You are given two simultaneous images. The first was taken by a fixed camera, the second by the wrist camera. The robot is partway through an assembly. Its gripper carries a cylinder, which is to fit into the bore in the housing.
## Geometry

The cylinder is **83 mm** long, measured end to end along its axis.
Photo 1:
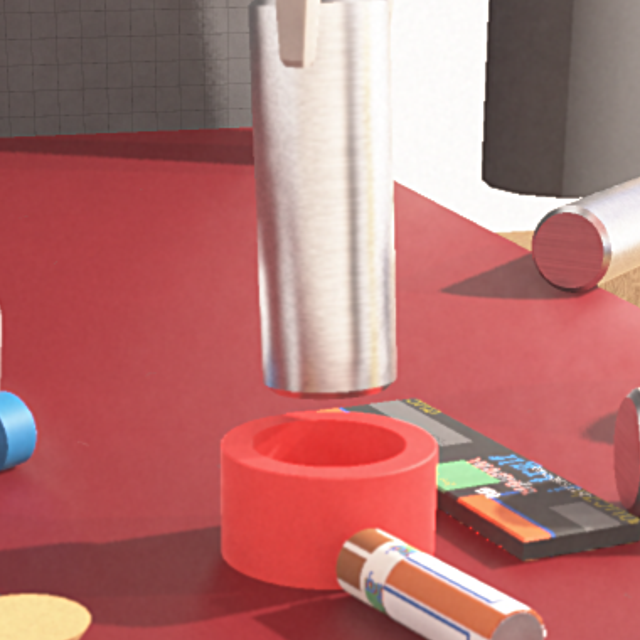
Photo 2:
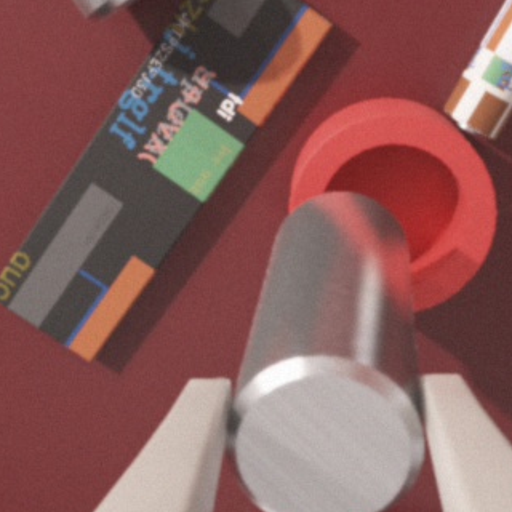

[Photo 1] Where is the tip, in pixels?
(329, 387)
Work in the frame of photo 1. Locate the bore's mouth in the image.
(328, 442)
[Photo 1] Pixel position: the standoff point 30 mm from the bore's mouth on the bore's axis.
(331, 306)
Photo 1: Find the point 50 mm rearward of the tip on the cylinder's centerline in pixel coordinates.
(323, 156)
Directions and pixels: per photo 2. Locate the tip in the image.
(341, 253)
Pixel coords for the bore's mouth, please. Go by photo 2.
(392, 217)
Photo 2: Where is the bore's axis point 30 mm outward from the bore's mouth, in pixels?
(403, 254)
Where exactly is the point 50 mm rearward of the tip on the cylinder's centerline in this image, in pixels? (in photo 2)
(332, 353)
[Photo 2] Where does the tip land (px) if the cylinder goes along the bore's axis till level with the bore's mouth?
(340, 243)
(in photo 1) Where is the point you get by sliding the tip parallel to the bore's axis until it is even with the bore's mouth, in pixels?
(329, 424)
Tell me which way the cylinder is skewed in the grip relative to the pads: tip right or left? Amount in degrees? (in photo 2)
right, 3°
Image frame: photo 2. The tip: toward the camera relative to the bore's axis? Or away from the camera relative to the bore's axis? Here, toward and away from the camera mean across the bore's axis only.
away
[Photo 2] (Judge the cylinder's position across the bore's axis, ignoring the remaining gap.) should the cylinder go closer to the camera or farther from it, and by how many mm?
closer to the camera, 4 mm
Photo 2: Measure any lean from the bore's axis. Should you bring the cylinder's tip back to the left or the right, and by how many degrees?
The left, 4°
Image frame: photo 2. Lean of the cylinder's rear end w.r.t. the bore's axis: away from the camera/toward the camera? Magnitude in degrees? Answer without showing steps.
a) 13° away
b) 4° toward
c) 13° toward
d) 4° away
d
